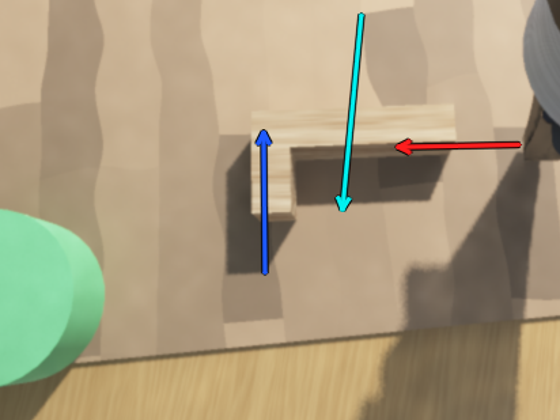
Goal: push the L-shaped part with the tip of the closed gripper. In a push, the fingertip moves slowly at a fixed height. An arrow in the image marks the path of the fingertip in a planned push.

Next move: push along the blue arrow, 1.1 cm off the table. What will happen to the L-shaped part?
It slides, and turns clockwise by about 35° (seen from above).
